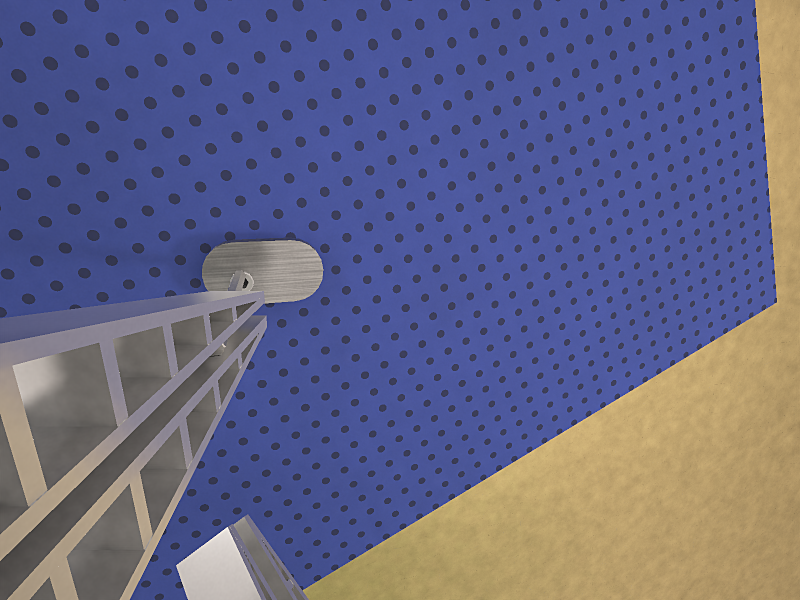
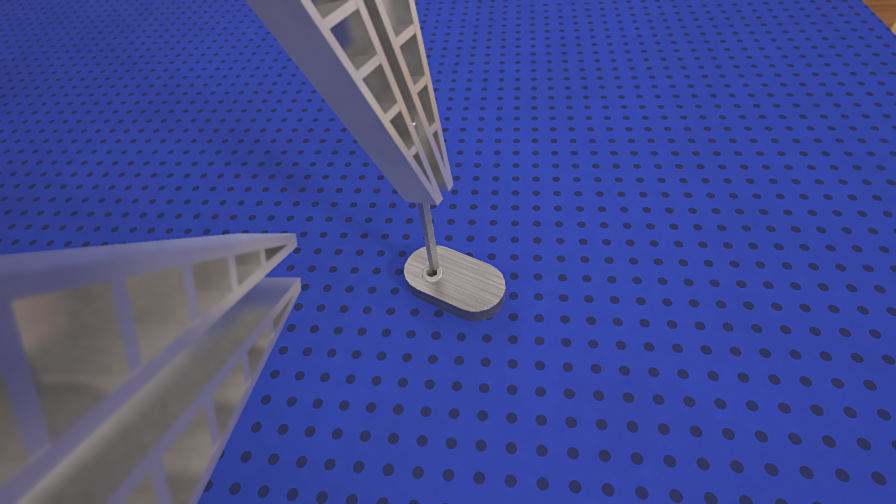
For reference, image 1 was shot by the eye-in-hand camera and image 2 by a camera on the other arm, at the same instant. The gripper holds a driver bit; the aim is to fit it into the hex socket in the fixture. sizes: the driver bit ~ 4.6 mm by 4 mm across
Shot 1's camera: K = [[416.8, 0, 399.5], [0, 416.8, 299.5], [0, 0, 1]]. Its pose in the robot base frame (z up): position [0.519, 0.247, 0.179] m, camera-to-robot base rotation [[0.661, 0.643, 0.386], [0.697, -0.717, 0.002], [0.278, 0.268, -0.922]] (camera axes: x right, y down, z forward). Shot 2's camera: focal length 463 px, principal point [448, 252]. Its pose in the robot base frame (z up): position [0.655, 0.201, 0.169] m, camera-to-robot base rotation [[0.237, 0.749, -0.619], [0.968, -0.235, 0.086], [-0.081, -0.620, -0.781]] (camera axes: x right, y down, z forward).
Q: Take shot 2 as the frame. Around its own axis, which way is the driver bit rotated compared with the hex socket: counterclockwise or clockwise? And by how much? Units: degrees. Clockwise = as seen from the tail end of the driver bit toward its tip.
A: 0.0°
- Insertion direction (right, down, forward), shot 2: [0.08, 0.62, 0.78]
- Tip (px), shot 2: [434, 266]
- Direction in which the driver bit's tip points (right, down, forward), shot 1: [-0.28, -0.27, 0.92]
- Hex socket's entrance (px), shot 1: [241, 282]
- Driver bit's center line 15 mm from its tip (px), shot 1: [236, 284]
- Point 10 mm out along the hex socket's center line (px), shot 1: [239, 289]
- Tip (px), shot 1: [239, 275]
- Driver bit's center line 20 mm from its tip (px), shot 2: [429, 237]
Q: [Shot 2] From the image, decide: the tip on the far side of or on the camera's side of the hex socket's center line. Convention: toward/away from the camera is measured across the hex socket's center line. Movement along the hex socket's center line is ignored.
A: Far side
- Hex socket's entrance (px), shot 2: [431, 272]
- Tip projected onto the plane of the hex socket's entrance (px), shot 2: [434, 266]
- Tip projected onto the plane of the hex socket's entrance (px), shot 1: [239, 275]
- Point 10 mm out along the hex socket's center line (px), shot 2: [429, 258]
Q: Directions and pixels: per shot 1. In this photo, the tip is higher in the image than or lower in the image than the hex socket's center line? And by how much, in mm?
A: 3.1 mm higher
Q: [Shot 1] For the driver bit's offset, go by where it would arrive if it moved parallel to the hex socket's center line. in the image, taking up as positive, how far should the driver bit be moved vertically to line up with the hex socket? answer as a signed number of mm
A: -3.1 mm
